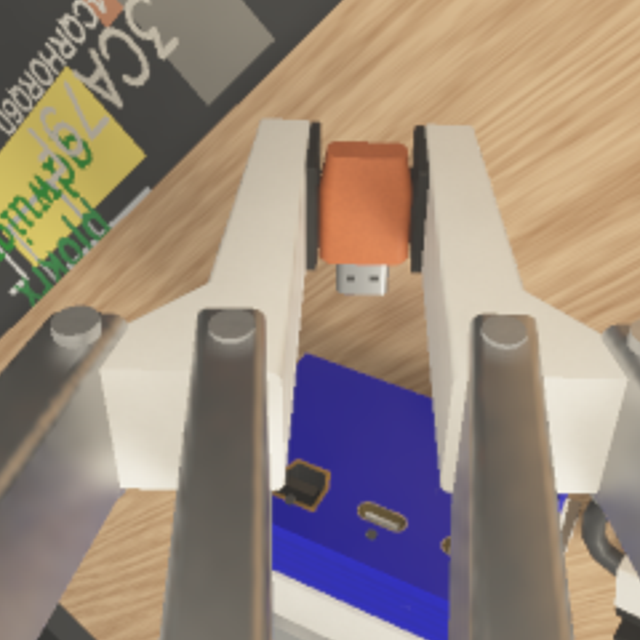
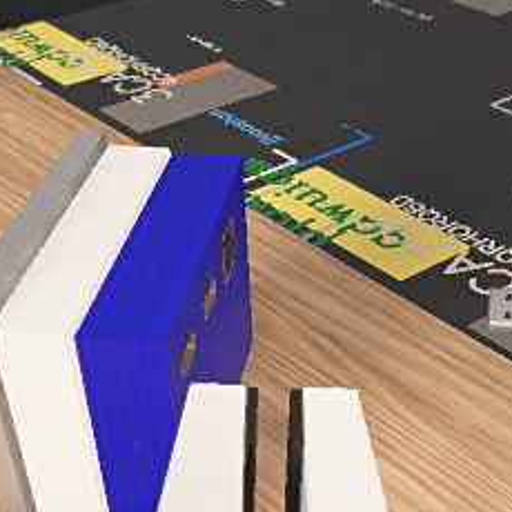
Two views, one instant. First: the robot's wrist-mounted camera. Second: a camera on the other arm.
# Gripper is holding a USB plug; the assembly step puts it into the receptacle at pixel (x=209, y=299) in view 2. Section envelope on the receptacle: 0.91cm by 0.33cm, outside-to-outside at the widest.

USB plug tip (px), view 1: (361, 290)
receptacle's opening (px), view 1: (382, 516)
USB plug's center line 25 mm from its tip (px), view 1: (367, 153)
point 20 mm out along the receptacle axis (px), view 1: (387, 441)
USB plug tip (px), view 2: (488, 308)
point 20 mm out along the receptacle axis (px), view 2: (323, 307)
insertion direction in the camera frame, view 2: [-0.99, -0.09, 0.10]
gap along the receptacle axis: 48 mm
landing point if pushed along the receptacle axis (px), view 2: (219, 289)
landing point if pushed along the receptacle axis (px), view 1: (353, 492)
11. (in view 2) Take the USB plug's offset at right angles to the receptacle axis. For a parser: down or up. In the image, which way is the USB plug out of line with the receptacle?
up
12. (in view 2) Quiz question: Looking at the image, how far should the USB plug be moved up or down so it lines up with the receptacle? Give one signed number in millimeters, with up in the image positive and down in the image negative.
-2 mm
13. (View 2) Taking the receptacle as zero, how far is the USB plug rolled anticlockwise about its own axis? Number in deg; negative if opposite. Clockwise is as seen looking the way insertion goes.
+26
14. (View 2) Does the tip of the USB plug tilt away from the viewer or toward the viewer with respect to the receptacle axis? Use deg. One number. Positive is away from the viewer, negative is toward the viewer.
0
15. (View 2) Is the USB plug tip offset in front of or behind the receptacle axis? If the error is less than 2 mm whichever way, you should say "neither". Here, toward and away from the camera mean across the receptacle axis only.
behind
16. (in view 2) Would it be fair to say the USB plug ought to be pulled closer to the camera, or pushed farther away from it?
pulled
